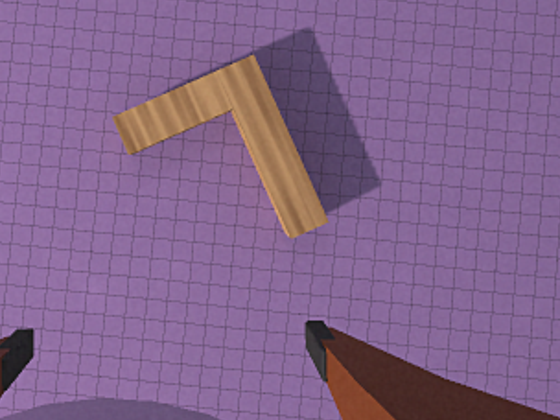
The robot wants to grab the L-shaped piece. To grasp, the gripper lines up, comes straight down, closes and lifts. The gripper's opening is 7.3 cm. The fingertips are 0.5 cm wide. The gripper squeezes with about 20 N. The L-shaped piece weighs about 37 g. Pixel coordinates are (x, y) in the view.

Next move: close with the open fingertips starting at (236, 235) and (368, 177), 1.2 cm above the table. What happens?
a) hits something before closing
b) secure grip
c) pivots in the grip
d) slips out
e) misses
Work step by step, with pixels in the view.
Way in: clear.
The fingers overlap it by 0.8 cm from their tips.
Width at the pads: 1.9 cm
Once gripped, the pads press on it head-on.
Weight: about 37 g
Center of mass: (232, 133), 5.0 cm horizontally from the middle of where it's gripped
The pads can hold that.
Answer: b
